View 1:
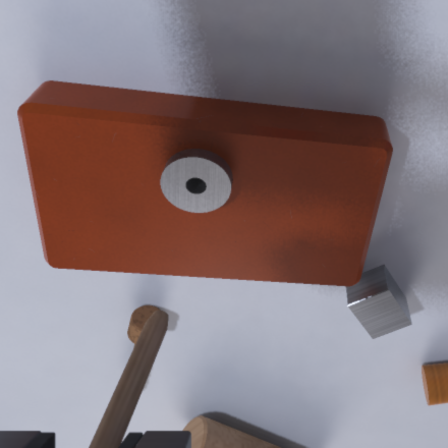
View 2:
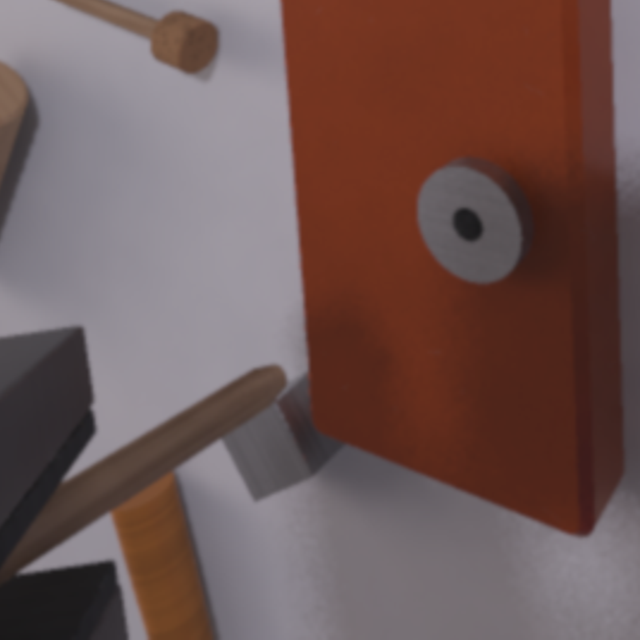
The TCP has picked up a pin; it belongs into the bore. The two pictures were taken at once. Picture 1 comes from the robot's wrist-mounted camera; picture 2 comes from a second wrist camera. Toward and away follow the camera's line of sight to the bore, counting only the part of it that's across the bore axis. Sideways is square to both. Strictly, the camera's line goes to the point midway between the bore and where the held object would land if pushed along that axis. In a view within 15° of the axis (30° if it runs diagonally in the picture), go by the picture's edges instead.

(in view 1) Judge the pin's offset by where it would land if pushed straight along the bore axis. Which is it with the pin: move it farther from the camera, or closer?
Move it closer to the camera, 1 mm.
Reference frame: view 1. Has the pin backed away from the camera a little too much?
Yes
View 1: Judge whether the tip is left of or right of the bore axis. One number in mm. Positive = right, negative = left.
0
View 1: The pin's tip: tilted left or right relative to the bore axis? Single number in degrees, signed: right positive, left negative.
7
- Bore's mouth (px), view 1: [196, 185]
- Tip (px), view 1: [161, 315]
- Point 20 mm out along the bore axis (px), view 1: [182, 235]
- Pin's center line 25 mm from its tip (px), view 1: [108, 437]
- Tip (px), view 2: [277, 377]
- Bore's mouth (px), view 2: [467, 224]
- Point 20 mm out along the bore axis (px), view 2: [395, 284]
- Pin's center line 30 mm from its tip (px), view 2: [45, 522]
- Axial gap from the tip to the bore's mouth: 44 mm
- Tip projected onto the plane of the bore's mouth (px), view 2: [463, 224]
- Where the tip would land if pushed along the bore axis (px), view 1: [196, 188]
